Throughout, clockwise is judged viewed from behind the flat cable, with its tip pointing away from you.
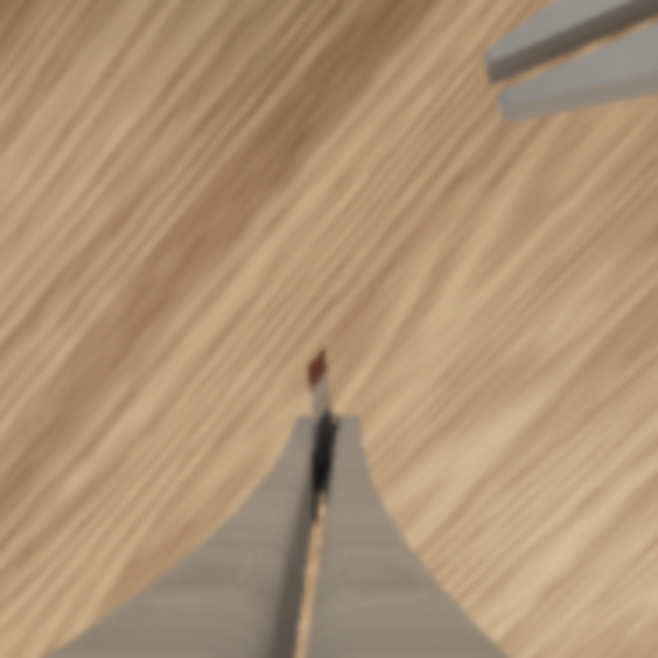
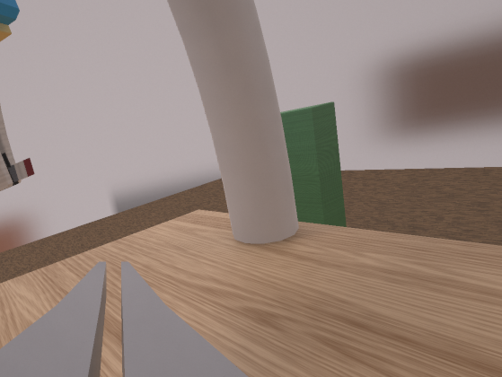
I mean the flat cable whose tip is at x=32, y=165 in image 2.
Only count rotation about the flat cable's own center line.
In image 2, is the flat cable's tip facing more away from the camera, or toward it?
toward
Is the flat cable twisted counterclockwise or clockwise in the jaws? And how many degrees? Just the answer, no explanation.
counterclockwise, 13°
